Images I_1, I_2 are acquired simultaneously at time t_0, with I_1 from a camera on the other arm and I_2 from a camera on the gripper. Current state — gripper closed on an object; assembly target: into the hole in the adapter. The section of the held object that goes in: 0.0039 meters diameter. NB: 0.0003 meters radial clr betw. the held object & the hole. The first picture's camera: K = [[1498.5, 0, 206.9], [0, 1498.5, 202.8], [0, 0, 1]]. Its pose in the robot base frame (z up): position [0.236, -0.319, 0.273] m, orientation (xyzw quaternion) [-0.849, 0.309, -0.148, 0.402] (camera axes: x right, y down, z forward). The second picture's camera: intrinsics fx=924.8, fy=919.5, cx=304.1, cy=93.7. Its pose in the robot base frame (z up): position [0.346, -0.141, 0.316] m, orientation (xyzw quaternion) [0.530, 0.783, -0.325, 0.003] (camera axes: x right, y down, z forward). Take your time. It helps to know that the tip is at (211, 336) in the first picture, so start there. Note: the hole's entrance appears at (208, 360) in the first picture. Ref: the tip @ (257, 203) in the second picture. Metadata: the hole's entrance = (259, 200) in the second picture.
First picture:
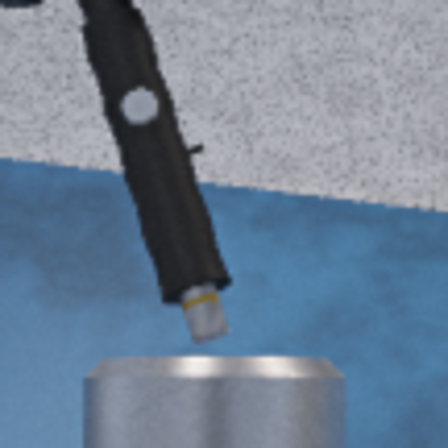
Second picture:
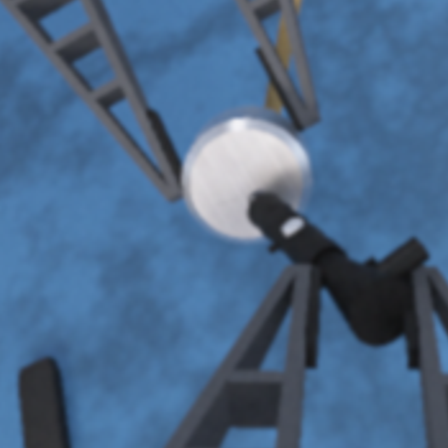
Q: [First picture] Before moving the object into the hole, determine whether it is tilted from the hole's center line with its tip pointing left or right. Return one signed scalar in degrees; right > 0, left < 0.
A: +17

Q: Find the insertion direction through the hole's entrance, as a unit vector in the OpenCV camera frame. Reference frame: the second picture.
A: [-0.02, -0.17, 0.99]

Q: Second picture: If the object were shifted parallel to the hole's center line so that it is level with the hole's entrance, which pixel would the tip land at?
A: (258, 200)

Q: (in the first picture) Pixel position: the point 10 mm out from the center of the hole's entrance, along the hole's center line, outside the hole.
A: (208, 262)

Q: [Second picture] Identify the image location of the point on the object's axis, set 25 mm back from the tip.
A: (303, 243)

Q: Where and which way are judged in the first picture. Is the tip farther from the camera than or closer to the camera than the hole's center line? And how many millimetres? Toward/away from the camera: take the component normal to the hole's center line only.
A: 0 mm

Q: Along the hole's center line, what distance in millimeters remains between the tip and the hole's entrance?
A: 2 mm

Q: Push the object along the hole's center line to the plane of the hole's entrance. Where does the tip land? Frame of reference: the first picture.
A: (211, 360)

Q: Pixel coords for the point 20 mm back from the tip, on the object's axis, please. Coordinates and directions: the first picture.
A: (155, 159)

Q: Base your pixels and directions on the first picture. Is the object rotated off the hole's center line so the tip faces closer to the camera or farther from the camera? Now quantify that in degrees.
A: 11 degrees closer

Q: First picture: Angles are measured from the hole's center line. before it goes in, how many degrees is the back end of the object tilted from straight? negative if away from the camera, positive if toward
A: -11°
